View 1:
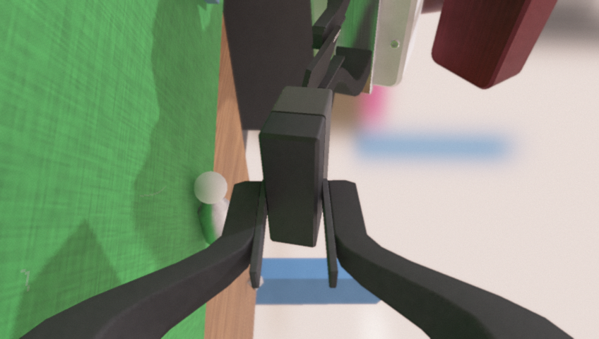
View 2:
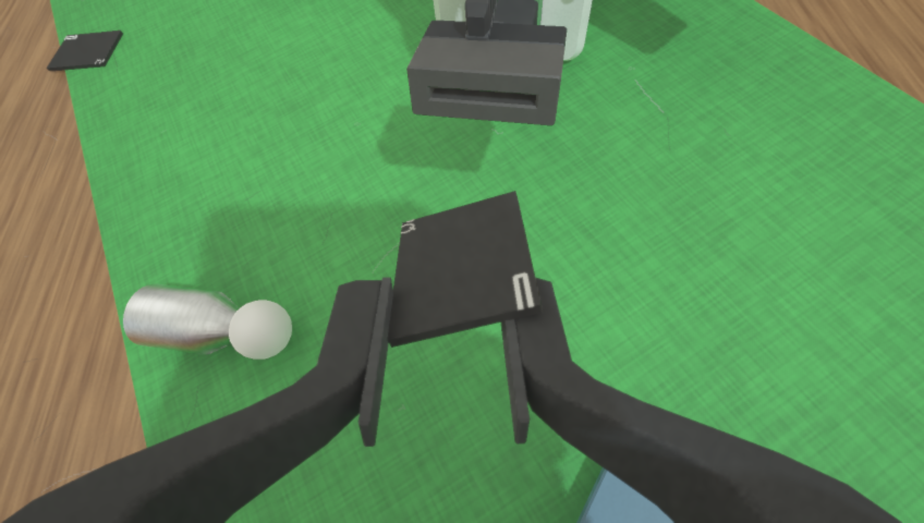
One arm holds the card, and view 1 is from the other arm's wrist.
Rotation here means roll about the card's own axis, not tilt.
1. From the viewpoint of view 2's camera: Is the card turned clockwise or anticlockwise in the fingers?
anticlockwise
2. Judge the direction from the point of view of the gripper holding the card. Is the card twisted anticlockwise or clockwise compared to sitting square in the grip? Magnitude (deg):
anticlockwise, 17°
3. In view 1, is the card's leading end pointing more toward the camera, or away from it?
toward
